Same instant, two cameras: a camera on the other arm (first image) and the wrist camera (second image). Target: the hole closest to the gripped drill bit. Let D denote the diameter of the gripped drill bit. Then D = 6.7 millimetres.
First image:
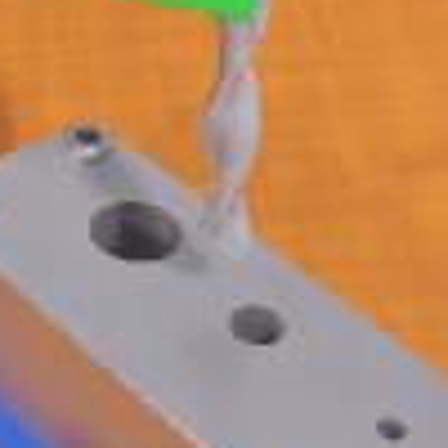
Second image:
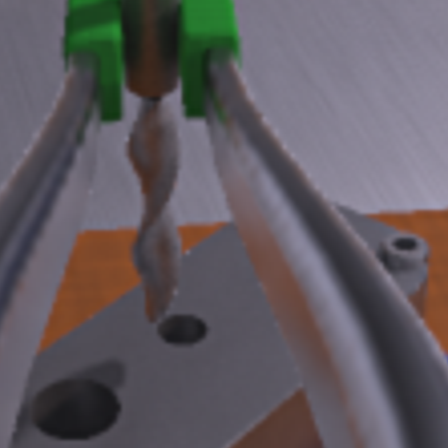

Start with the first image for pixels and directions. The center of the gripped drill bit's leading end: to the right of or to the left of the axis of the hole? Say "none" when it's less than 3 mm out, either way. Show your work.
Leading end at (220, 248), hole at (257, 325)
Gap along the axis ≈ 8.2 mm
Pushed straight in, it lands at (211, 300)
Its miss has a component of 50.0 px left
Scale that way ≈ 8.47 px/mm
Offset = 50.0 / 8.47 = 5.9 mm
Answer: left
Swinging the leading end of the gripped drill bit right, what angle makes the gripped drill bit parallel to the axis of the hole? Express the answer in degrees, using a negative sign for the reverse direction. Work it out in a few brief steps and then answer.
Leading end at (220, 248)
20 mm back along its center line: (230, 105)
If it were straight, that would be at (246, 106)
The difference has a component of 16.3 px left
At about 9.32 px/mm, that's 16.3 / 9.32 = 1.7 mm
Its rear end leans asin(1.7 / 20) = 5° that way, so its leading end points right
Answer: -5
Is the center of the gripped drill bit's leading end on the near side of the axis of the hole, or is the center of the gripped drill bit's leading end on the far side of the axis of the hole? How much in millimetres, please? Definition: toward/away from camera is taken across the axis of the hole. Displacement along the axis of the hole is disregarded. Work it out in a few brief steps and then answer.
The first image: leading end at (220, 248), hole at (257, 325)
The second image: leading end at (157, 307), hole at (182, 329)
Let g be the gap along the axis, d the offset away from the first image's camera, and s the offset to the right in the first image
s ≈ -5.9 mm
In the first image it looks 7.9 mm out along the axis: 0.75 g + 0.67 d + 0.01 s = 7.9
In the second image it looks -3.2 mm across the axis (right is positive): -1.0 d + 0.07 s = -3.2
Solving: g = 8.1 mm, d = 2.8 mm
Answer: far side, 2.8 mm
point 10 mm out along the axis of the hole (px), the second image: (180, 269)
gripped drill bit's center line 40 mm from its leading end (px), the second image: (150, 50)
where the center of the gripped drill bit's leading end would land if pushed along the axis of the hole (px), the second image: (158, 356)
